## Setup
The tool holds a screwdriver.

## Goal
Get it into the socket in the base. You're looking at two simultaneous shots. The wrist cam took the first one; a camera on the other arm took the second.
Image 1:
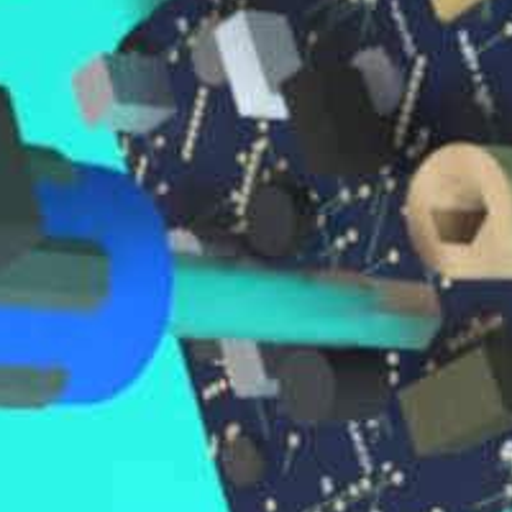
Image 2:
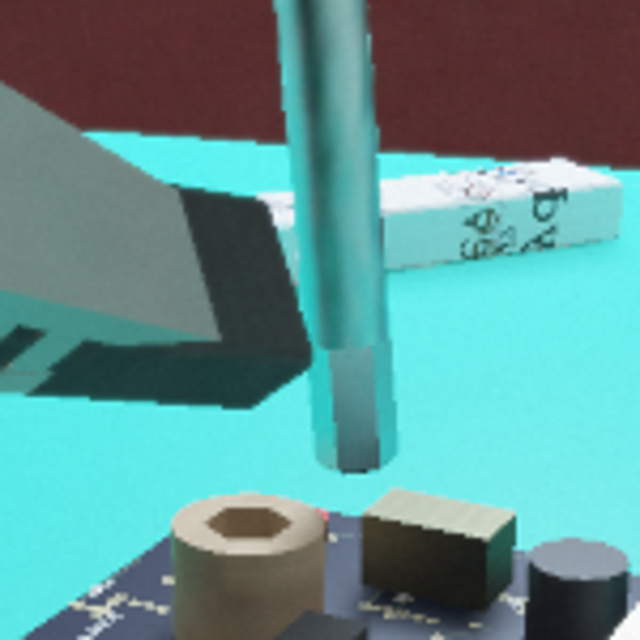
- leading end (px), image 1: [415, 314]
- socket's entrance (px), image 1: [458, 210]
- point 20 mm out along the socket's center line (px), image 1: [298, 203]
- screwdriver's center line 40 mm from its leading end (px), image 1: [83, 284]
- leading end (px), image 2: [357, 462]
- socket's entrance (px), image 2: [248, 523]
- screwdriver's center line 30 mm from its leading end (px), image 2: [326, 64]
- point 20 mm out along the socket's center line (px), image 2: [248, 263]
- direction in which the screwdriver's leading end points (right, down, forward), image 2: [0.08, 0.92, 0.37]
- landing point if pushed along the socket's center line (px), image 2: [356, 502]
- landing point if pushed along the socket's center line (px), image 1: [440, 314]

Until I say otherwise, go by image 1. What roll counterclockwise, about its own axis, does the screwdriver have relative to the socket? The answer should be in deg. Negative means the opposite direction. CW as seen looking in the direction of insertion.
-1

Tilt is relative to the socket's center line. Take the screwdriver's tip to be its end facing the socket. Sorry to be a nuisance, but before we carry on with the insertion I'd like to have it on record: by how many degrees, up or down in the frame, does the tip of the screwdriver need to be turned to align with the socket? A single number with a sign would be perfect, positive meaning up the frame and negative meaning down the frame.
+4°

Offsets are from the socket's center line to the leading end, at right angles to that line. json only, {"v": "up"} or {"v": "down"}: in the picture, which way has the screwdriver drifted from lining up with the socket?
{"v": "down"}

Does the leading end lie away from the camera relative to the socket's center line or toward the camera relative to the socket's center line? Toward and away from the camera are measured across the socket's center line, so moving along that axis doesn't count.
away

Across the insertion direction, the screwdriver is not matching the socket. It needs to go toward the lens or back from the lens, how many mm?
Toward the lens, 1.7 mm.

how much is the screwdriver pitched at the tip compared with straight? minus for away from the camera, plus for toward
-4°

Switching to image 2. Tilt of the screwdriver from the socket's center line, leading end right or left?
right

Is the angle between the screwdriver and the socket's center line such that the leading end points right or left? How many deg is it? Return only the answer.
right, 5 degrees
